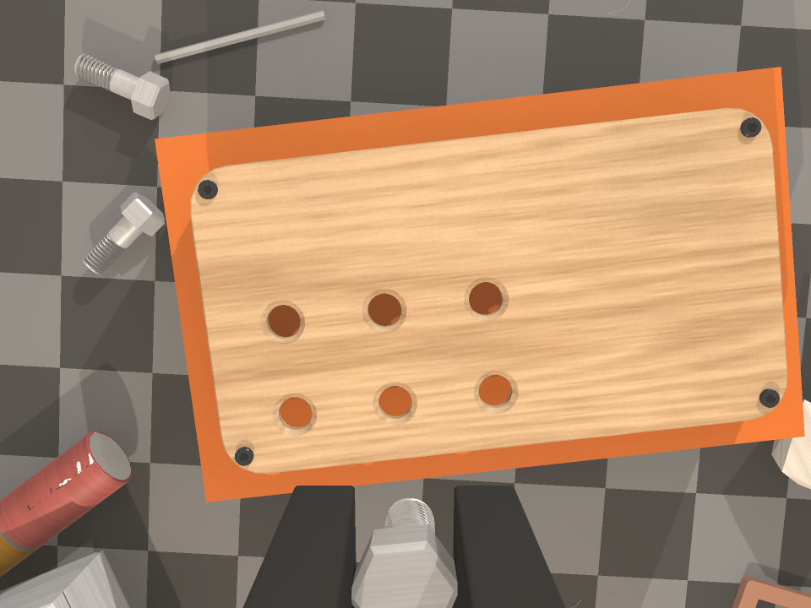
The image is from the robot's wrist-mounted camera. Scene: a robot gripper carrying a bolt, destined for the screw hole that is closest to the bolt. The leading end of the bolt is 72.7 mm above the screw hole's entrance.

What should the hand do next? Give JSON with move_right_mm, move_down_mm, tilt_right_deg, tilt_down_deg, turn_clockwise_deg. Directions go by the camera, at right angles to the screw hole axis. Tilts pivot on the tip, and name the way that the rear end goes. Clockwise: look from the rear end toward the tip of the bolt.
{"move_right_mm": -3.4, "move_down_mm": -2.7, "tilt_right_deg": 2, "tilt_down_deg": 3, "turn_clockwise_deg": 0}
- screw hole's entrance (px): (395, 403)
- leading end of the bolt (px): (410, 521)
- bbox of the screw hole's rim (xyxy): [378, 387, 412, 420]
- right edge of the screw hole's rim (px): (412, 403)
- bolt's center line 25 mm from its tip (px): (404, 583)
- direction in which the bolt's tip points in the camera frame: [0.03, -0.04, 1.00]
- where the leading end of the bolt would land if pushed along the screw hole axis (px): (408, 413)
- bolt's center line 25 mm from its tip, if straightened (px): (411, 593)
